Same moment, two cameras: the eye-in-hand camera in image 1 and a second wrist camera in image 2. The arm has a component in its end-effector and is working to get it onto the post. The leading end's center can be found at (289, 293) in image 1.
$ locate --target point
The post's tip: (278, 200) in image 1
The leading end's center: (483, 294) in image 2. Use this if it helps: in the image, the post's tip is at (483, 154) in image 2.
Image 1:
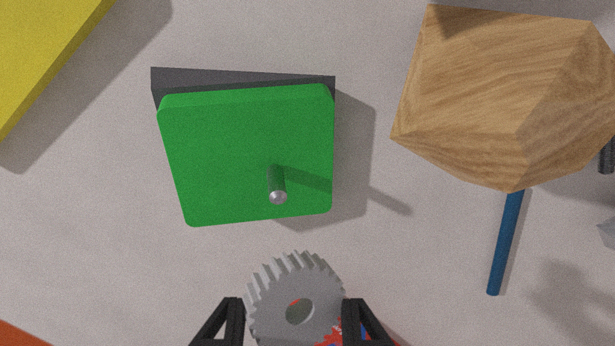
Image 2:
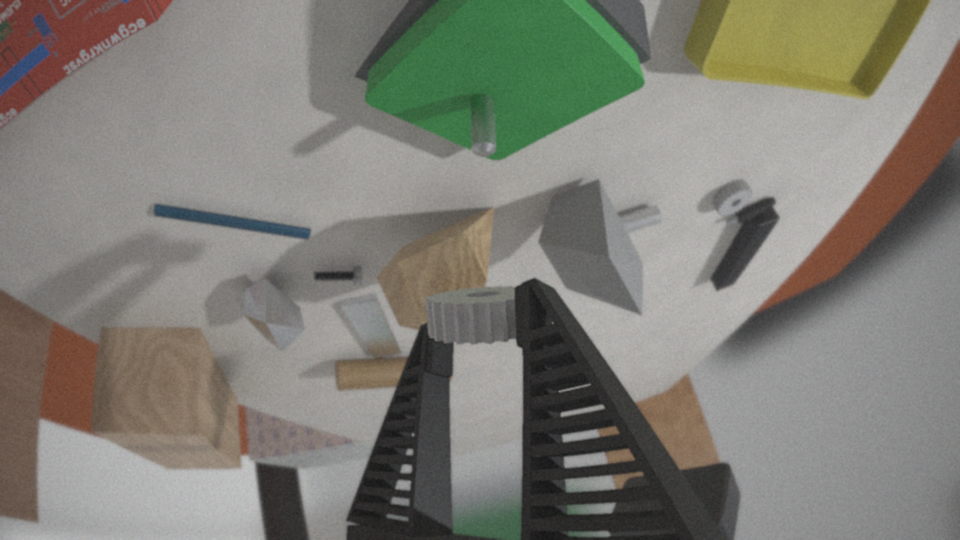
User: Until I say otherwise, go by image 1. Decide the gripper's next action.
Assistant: Swing the component's rear end 14° to the left and 16° further from the camera, pivoting on its leading end. Shift the component 2.1 mm nearer to the camera. Then guide it straight on.
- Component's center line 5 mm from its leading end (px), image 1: (294, 302)
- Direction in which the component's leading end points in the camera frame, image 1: [-0.36, -0.29, 0.89]
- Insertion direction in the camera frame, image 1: [-0.14, -0.58, 0.80]
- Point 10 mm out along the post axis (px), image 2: (484, 182)
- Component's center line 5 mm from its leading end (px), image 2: (484, 312)
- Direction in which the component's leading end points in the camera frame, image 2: [-0.07, -0.99, -0.08]
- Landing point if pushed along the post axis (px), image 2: (479, 151)
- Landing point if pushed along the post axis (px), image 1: (278, 204)
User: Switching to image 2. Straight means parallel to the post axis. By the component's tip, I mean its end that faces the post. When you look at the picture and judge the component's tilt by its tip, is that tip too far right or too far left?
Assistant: The tip is too far left.
